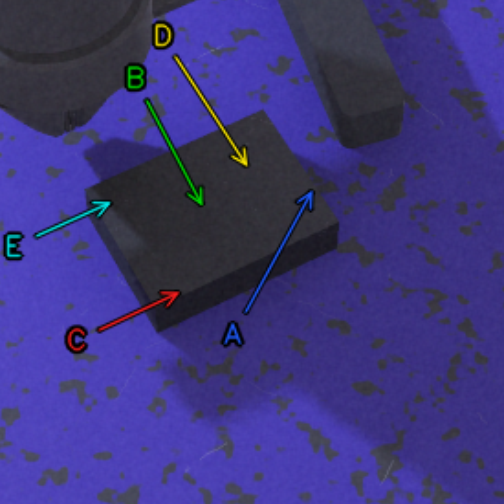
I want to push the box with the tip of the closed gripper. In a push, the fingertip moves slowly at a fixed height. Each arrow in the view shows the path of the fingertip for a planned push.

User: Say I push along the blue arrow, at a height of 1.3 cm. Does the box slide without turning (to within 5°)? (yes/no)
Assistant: no
